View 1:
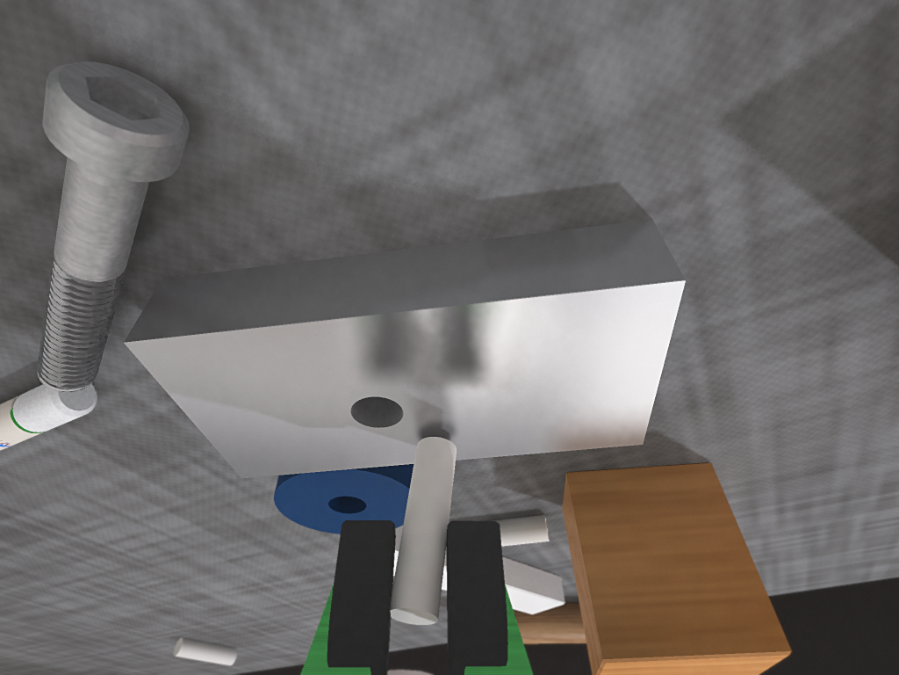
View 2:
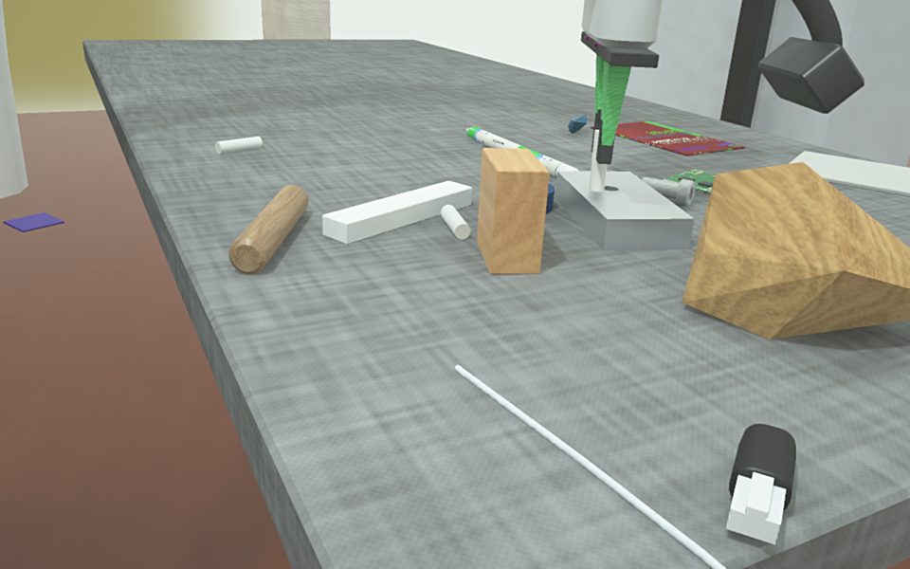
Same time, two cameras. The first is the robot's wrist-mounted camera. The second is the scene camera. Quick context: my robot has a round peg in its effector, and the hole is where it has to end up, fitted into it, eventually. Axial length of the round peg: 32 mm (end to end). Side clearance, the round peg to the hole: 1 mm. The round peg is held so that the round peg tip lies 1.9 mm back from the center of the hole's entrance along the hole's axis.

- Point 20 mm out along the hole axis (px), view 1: (367, 510)
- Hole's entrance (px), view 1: (377, 412)
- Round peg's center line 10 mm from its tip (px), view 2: (598, 171)
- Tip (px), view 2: (596, 190)
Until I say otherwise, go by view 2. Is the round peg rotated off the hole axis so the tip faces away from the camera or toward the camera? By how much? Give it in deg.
7 degrees toward
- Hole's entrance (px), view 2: (609, 188)
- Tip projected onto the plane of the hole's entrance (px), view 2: (596, 193)
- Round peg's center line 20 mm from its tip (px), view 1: (423, 543)
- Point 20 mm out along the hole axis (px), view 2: (614, 153)
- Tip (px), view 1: (436, 448)
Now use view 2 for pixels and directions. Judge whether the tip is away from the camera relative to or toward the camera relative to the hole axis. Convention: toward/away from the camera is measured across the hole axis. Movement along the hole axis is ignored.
Toward
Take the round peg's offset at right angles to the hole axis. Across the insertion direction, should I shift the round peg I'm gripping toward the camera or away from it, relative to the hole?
I should shift it away from the camera.
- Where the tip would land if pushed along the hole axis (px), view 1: (436, 440)
